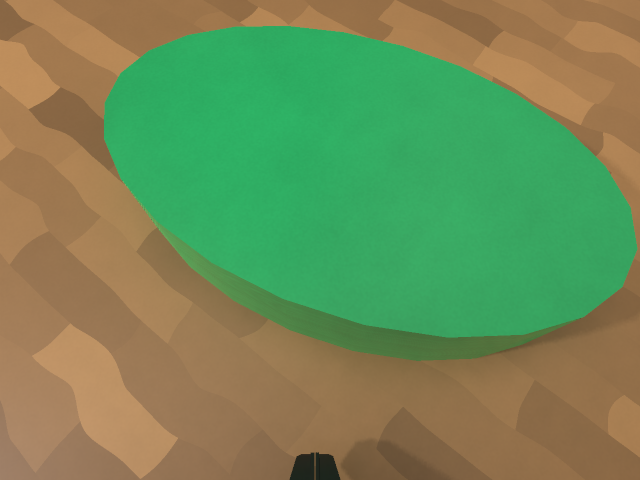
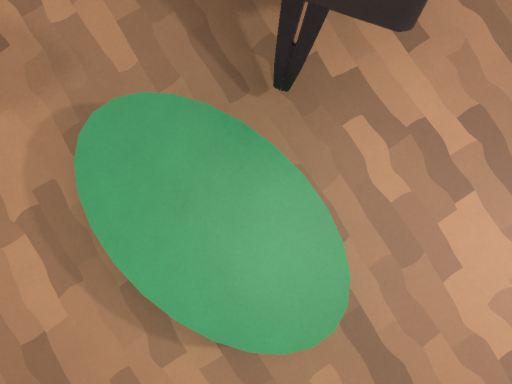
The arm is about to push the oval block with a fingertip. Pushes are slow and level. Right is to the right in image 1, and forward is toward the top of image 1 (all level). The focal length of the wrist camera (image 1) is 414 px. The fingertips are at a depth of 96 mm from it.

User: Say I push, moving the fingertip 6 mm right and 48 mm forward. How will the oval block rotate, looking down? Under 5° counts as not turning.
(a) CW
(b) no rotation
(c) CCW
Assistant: b
